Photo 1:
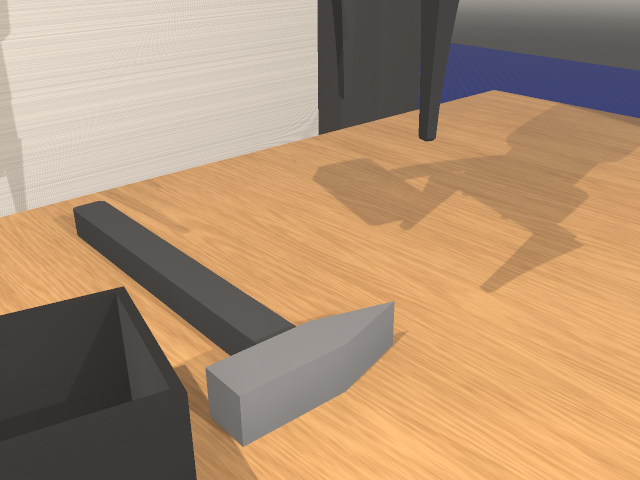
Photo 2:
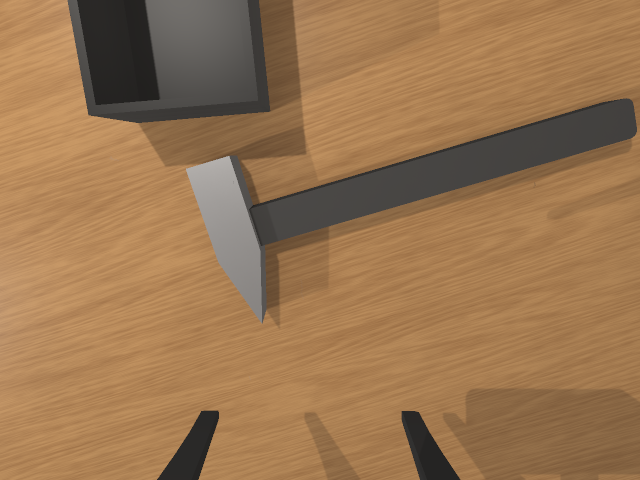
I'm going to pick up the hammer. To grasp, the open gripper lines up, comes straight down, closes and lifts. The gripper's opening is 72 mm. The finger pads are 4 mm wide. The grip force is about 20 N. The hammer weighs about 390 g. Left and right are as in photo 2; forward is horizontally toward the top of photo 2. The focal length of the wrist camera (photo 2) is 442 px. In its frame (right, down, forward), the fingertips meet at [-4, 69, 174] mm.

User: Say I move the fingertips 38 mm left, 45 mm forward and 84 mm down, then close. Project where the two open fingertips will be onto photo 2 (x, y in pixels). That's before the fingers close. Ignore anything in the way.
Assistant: [178, 254] and [307, 255]

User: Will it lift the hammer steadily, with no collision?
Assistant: Yes.
